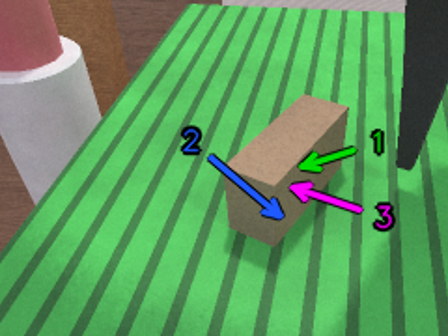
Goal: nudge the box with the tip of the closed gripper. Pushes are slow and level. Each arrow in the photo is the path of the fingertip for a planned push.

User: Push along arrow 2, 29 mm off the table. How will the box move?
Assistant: It slides, and turns counterclockwise by about 35° (seen from above).
